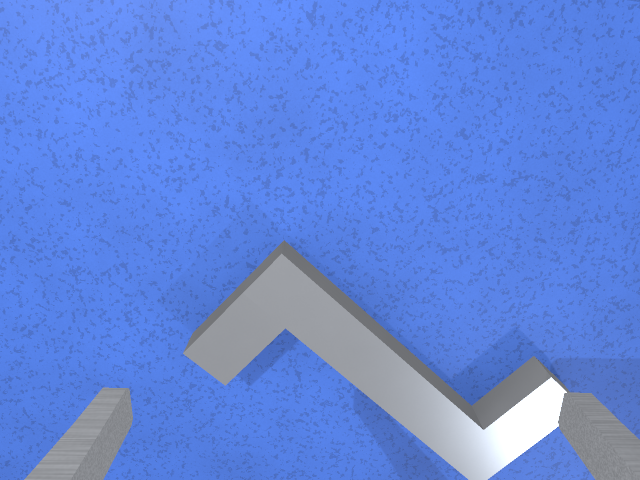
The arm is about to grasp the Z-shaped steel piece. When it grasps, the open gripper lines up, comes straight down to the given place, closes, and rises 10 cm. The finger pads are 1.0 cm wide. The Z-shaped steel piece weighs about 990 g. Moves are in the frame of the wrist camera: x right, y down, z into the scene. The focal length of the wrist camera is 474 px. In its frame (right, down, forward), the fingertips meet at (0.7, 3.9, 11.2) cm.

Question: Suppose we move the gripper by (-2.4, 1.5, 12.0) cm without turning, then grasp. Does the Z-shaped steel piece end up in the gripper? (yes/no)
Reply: no
